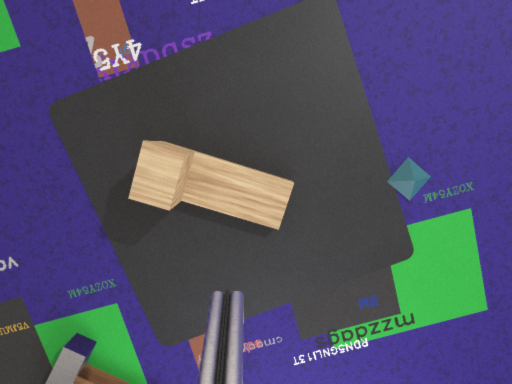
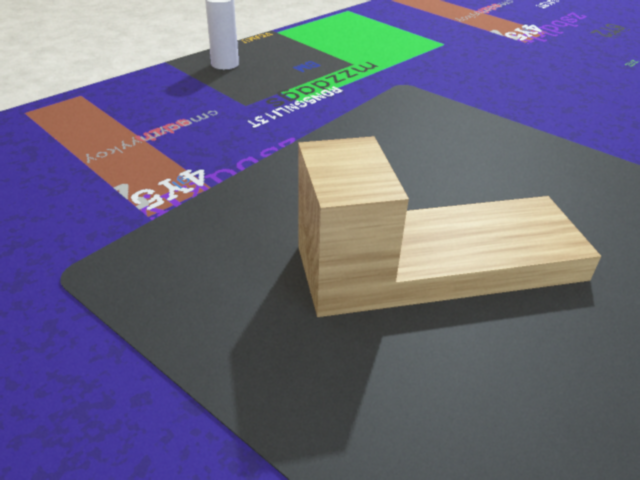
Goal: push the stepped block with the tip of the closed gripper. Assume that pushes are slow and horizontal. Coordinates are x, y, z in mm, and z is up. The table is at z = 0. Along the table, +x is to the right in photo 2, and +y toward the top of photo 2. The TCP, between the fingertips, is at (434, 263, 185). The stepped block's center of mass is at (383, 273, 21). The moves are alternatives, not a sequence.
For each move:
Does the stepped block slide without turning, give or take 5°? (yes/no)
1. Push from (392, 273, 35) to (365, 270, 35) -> yes
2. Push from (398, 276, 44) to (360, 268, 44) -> yes
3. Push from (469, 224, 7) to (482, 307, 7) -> no
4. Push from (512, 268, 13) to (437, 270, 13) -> yes
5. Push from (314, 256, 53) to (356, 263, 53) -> yes
